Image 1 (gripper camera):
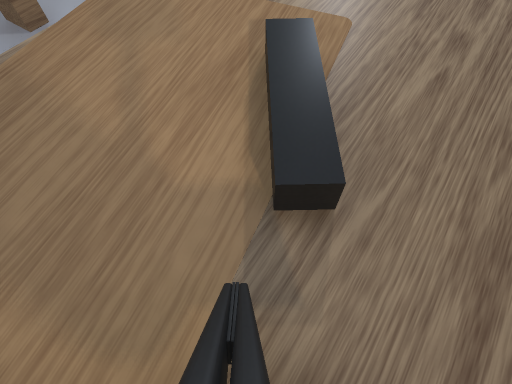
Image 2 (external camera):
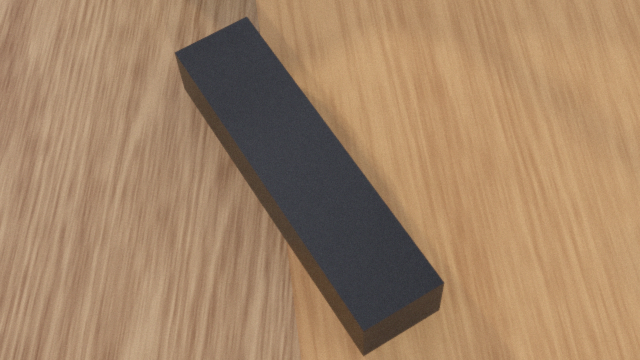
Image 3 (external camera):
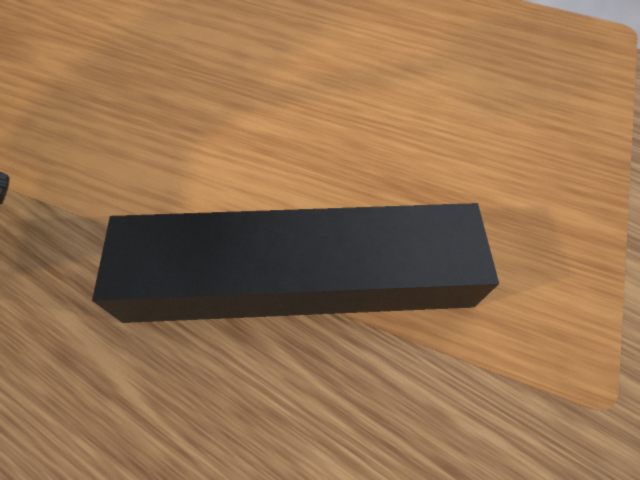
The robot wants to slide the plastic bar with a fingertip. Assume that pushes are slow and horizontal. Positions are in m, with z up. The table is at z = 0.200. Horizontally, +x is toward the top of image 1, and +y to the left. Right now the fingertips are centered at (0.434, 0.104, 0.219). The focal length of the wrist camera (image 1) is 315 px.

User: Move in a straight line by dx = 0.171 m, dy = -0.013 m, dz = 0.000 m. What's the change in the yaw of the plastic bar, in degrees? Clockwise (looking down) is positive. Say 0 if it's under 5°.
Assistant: 0
